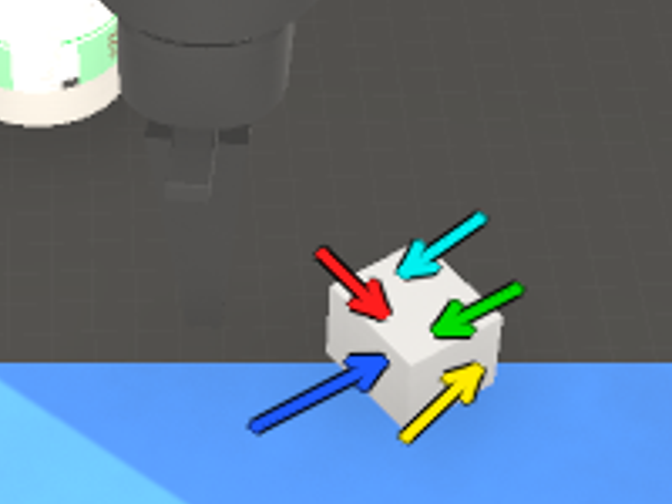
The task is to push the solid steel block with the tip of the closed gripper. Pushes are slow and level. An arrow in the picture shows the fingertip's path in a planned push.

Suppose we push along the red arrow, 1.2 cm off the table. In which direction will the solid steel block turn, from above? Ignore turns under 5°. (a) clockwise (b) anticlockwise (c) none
c
